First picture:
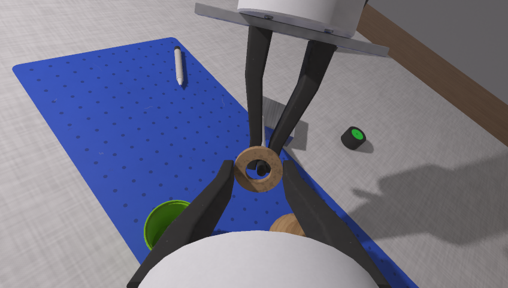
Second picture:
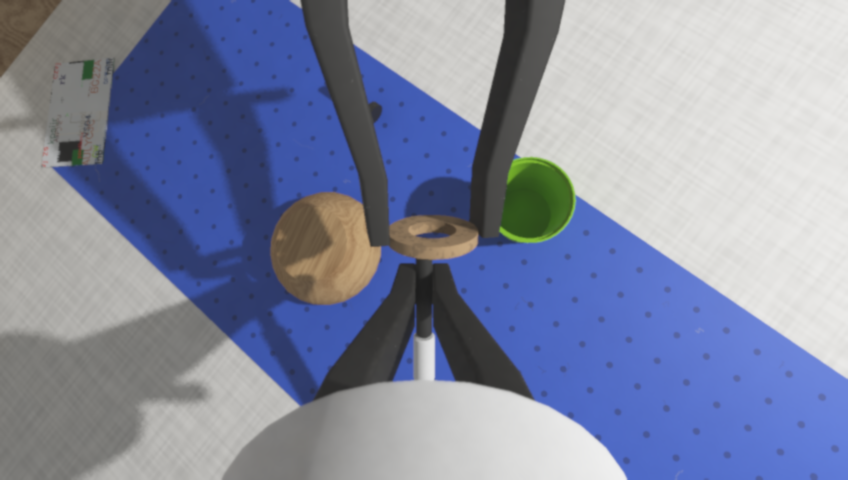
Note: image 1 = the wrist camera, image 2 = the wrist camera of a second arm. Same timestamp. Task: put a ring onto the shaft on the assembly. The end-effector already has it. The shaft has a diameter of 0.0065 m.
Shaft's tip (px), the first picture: (261, 173)
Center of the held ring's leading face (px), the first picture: (258, 168)
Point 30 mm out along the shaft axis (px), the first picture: (262, 197)
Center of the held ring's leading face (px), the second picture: (432, 241)
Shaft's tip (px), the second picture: (423, 239)
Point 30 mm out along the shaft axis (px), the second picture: (423, 159)
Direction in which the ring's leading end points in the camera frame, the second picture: [0.00, 0.93, 0.38]
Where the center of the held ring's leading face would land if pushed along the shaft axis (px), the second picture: (432, 243)
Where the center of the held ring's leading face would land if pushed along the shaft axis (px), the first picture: (258, 167)
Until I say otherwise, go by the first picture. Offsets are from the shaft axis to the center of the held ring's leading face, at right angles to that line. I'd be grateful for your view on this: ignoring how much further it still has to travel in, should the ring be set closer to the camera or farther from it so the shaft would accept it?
farther
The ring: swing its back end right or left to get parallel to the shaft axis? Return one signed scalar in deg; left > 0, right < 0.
0
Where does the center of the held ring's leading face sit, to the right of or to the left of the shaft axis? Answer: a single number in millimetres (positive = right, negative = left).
-2.2
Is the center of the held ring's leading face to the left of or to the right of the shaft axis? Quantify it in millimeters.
Left, 2.2 mm
